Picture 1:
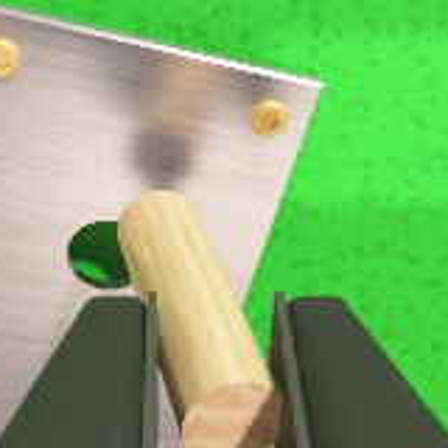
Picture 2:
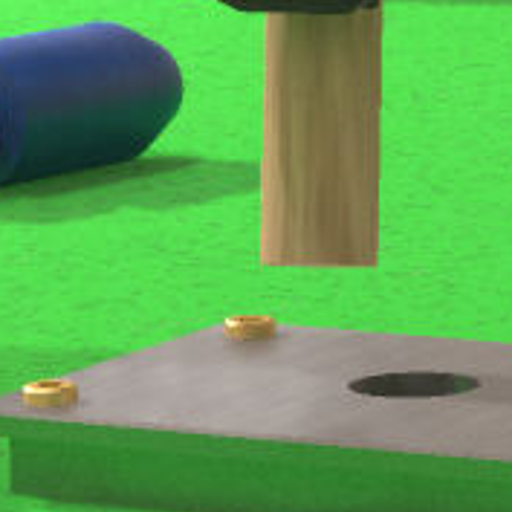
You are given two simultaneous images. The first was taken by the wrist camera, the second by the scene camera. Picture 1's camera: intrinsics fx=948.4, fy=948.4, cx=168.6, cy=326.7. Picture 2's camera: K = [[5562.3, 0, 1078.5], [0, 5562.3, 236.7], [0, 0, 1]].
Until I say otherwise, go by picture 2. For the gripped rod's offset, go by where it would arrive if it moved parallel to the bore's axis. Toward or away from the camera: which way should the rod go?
Toward the camera
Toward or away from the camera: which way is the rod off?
Away from the camera
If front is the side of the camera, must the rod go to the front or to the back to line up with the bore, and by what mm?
To the front, 10 mm.
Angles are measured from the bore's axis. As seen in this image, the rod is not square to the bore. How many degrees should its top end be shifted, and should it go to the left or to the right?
2 degrees, to the left
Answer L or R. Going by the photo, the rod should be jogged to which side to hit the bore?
R
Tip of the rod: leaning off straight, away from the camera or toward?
Toward
